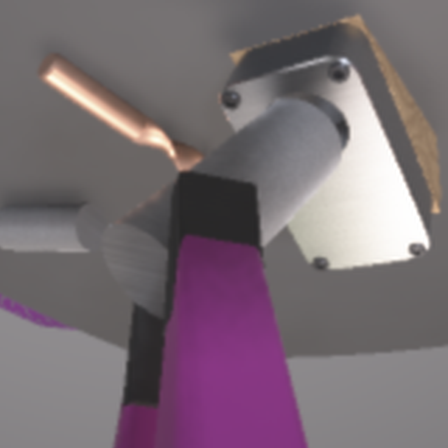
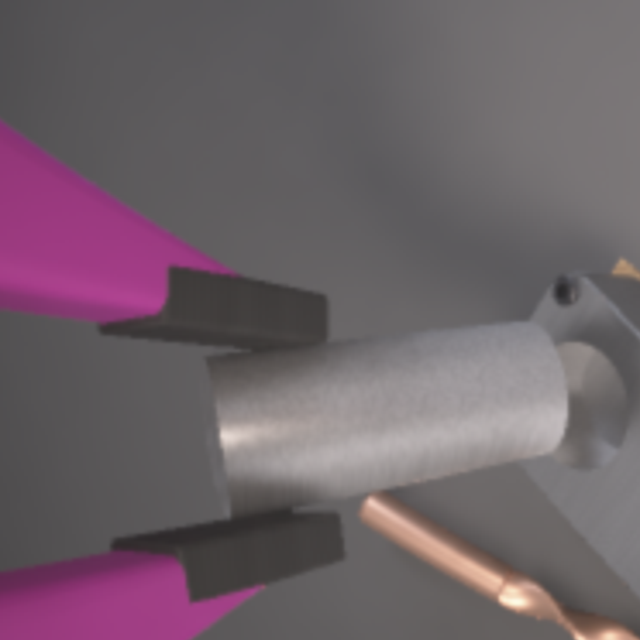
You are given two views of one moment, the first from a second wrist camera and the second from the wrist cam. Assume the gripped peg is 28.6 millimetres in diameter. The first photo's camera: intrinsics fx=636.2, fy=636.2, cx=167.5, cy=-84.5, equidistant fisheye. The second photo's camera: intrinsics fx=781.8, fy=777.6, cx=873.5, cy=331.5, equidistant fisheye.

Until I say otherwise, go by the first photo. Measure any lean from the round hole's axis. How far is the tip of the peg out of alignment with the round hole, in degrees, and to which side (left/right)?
19 degrees, right
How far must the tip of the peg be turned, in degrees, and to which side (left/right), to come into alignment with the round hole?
19 degrees, left
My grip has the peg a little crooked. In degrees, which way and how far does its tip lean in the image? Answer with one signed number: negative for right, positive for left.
-19°
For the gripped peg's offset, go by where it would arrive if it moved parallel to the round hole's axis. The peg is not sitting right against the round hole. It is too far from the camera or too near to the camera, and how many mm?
Too near to the camera, by 6.0 mm.
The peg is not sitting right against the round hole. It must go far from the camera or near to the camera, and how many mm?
Far from the camera, by 6.0 mm.
